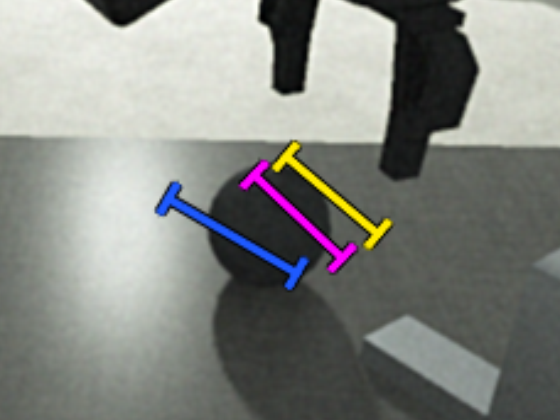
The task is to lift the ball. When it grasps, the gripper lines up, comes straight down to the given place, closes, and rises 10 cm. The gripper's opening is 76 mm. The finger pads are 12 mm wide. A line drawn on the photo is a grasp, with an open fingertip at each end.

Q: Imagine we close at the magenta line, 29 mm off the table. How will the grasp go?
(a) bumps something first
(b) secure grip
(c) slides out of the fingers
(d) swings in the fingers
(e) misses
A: b
